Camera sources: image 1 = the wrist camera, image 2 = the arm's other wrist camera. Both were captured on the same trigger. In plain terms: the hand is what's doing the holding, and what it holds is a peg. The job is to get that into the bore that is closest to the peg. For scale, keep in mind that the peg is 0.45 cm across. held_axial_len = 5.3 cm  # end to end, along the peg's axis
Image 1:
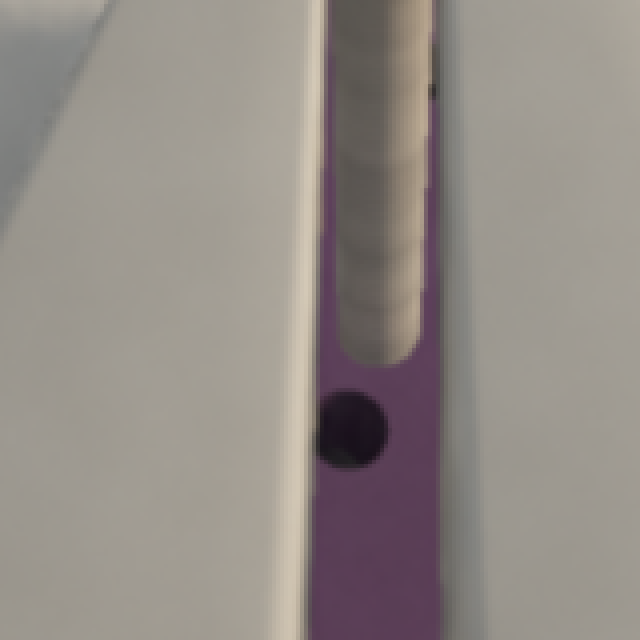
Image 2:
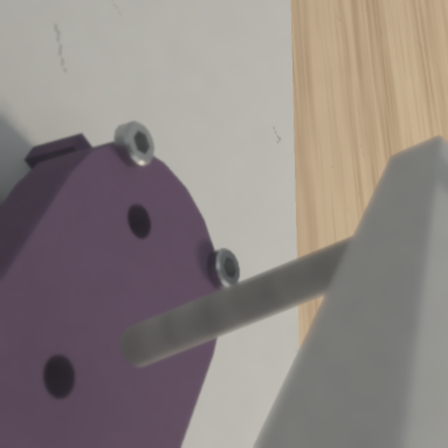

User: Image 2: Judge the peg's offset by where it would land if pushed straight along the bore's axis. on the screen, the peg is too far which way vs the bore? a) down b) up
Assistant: b

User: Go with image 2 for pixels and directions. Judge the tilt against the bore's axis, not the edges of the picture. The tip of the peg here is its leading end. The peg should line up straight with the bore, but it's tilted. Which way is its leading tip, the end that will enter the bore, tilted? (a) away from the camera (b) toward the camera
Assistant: a

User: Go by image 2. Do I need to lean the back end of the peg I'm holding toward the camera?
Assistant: No.

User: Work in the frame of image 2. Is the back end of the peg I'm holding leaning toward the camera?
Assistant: Yes.

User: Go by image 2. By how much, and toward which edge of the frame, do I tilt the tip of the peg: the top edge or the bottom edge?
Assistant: 7° toward the top edge

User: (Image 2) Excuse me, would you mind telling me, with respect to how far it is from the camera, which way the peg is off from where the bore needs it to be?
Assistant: Too far from the camera
